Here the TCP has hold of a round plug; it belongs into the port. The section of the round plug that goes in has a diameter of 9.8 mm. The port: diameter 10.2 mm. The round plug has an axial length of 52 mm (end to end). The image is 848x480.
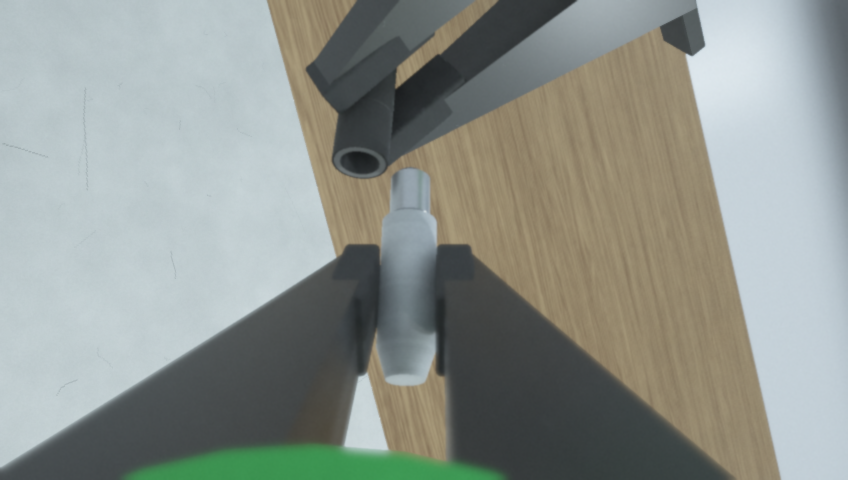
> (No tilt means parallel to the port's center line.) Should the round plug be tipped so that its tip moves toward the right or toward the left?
Its tip should move toward the right.
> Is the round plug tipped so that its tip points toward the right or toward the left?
Its tip points toward the left.
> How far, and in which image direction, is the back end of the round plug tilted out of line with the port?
2.0° to the right
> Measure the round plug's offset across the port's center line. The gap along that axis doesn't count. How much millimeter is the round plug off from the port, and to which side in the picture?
13.1 mm to the right
